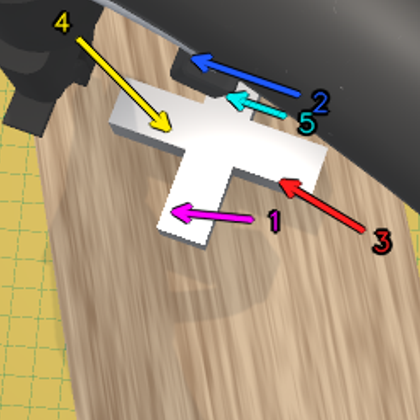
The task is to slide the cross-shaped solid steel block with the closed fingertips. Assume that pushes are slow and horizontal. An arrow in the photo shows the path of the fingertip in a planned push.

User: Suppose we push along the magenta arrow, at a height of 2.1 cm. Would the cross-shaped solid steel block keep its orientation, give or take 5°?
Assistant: No.
